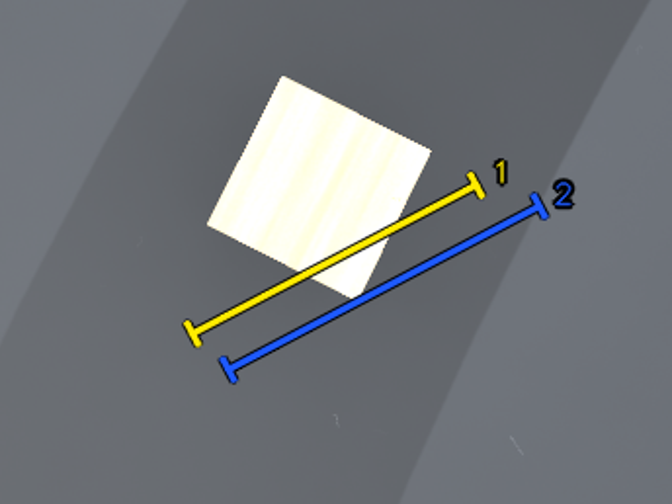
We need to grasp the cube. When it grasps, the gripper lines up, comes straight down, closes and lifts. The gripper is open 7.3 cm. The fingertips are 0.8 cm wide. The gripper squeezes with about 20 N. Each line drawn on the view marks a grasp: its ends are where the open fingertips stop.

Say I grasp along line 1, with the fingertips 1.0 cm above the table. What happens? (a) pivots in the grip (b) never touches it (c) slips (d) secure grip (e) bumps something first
c
